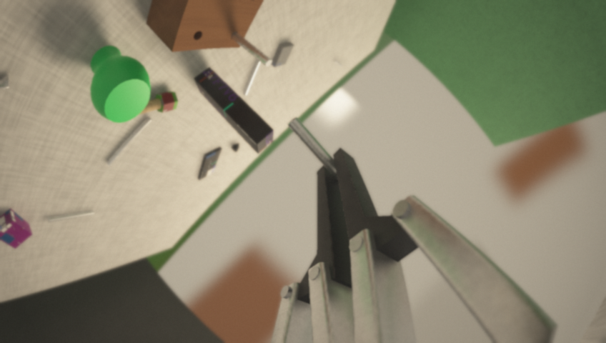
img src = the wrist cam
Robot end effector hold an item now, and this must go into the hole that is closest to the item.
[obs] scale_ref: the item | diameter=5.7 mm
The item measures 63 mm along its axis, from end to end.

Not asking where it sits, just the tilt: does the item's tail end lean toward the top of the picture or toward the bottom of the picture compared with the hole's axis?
down
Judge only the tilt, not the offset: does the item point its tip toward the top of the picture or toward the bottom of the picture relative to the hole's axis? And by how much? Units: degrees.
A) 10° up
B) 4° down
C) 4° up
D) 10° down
C
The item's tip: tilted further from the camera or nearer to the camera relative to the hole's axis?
nearer
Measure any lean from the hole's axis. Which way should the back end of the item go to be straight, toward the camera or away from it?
Toward the camera, by 22°.
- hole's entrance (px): (198, 35)
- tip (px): (291, 120)
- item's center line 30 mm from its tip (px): (332, 167)
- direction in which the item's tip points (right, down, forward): [-0.65, -0.70, -0.29]
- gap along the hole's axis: 0.0794 m
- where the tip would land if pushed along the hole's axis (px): (198, 35)
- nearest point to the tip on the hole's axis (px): (291, 120)
